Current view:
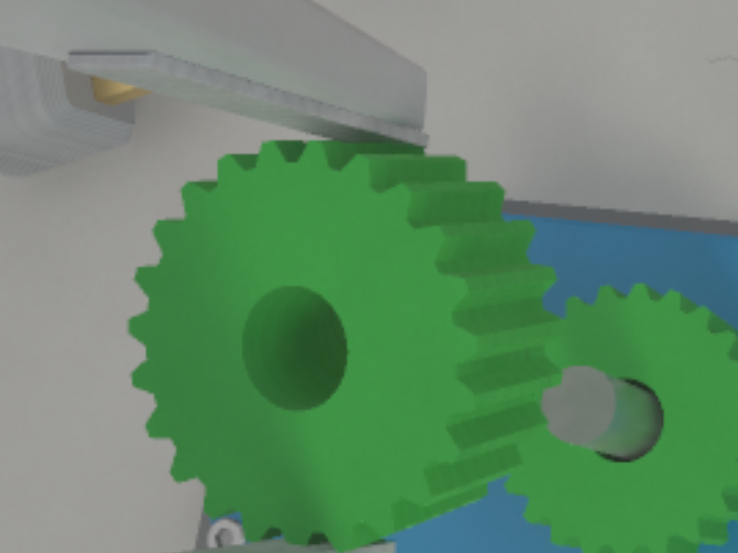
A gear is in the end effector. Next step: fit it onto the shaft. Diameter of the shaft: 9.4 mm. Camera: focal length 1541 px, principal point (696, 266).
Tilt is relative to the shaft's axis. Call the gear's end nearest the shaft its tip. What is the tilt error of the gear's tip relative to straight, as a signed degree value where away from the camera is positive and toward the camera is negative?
-2°

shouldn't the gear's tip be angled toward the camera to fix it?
no

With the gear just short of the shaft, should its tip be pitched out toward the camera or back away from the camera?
Back away from the camera

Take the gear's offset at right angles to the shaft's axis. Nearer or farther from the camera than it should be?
farther

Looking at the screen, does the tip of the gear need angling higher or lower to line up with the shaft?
Lower

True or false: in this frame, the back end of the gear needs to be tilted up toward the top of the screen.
True

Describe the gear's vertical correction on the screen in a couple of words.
Move it down

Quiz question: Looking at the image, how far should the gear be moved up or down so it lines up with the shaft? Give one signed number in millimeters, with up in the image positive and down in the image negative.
-0.8 mm
